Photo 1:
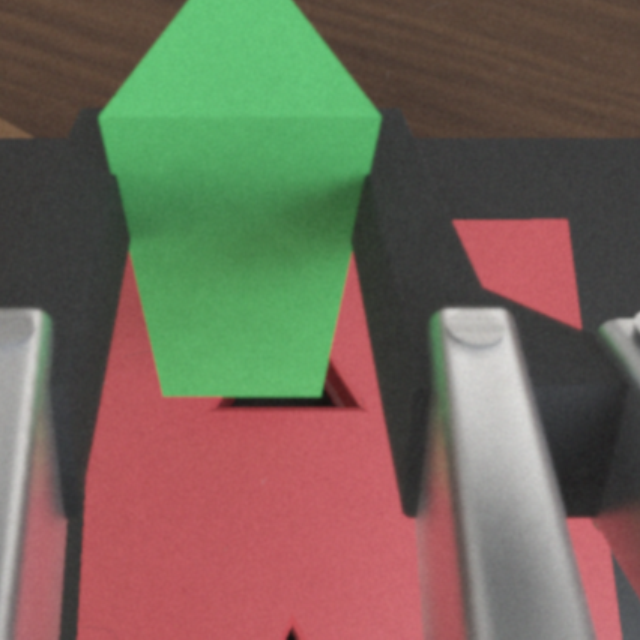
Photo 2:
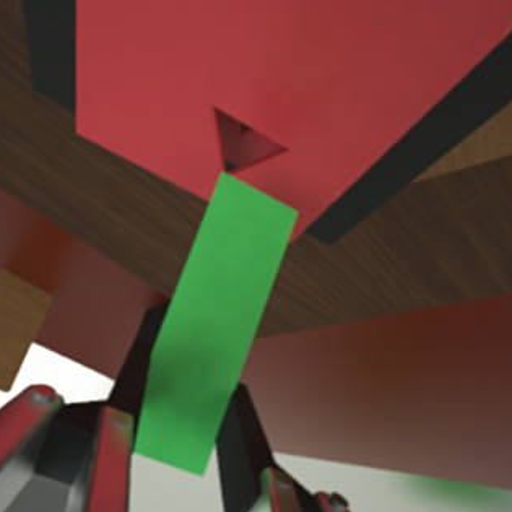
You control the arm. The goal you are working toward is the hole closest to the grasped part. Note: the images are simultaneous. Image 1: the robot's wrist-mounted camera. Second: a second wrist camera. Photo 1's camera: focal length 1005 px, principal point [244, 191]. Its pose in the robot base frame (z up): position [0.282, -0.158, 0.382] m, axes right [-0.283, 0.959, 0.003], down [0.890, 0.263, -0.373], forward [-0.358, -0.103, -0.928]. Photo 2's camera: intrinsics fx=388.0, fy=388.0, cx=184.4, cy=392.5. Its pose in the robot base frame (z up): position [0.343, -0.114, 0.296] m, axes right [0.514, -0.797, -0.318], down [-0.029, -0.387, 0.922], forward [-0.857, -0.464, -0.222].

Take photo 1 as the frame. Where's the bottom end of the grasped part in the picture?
[241, 353]
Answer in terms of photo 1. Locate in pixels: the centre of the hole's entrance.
[288, 365]
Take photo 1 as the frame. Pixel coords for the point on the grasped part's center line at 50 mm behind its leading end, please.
[241, 230]
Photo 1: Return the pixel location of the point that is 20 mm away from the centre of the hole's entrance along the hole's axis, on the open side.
[292, 342]
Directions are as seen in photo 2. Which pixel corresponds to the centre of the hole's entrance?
[241, 149]
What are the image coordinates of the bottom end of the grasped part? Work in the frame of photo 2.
[251, 204]
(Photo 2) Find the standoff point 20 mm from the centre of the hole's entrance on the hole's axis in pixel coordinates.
[224, 194]
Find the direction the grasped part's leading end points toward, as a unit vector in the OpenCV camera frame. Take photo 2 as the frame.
[0.35, -0.93, 0.10]
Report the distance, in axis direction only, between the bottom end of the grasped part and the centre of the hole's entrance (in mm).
20.4 mm
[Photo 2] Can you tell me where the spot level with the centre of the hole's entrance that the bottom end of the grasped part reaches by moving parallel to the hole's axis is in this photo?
[267, 157]
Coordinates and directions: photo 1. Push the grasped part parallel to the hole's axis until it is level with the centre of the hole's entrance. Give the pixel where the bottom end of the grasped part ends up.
[241, 375]
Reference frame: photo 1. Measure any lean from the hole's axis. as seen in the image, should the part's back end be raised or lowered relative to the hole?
it should be lowered.
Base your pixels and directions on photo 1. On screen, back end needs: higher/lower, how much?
Lower, 7°
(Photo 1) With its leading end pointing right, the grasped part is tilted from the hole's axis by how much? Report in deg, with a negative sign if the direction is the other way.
0
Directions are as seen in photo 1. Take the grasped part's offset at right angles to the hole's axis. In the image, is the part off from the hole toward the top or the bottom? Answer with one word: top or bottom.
bottom
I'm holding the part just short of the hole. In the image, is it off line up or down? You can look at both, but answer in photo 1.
down
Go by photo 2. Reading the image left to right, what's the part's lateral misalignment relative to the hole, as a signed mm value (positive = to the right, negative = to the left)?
+9.7 mm
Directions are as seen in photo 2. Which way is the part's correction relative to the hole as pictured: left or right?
Left
